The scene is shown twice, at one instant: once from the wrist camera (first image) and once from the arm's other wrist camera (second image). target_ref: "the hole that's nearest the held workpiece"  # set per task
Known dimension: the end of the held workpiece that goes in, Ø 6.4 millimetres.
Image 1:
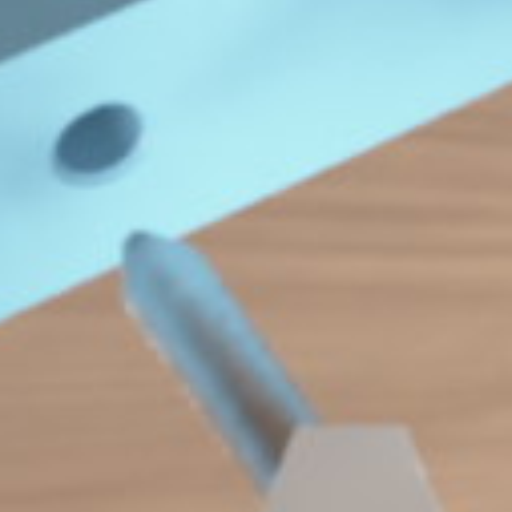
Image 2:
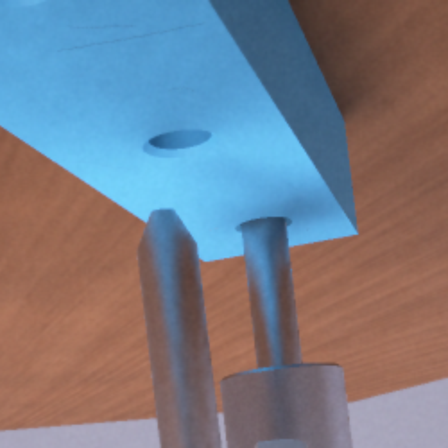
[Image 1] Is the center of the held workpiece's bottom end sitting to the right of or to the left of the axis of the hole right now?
Left

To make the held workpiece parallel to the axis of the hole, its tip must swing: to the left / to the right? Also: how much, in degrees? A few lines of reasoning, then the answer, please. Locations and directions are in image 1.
Tip at (135, 242)
10 mm back along its center line: (207, 342)
If it were straight, that would be at (196, 346)
The difference has a component of 11.4 px to the right
At about 14.89 px/mm, that's 11.4 / 14.89 = 0.8 mm
Its rear end leans asin(0.8 / 10) = 5° that way, so its tip points to the left
Answer: 5° right

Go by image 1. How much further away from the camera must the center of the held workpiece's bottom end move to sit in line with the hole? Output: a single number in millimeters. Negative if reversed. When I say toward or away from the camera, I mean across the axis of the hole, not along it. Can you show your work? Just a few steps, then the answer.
Image 1: tip at (135, 242), hole at (104, 145)
Image 2: tip at (162, 211), hole at (181, 144)
Let g be the gap along the axis, d the offset away from image 1's camera, and s the offset to the right in image 1
s ≈ -1.5 mm
In image 1 it looks 6.8 mm out along the axis: 0.76 g + 0.65 d + 0.01 s = 6.8
In image 2 it looks -2.7 mm across the axis (right is positive): -0.91 d + 0.41 s = -2.7
Solving: g = 7.0 mm, d = 2.3 mm
Answer: -2.3
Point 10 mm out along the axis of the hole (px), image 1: (162, 245)
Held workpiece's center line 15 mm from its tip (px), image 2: (179, 354)
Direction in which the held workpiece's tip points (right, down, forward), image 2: [-0.12, -0.99, -0.02]
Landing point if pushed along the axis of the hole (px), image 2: (155, 145)
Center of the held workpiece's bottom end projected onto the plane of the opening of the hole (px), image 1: (96, 174)

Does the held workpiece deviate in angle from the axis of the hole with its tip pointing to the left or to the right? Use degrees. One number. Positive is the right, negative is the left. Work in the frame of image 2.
-1
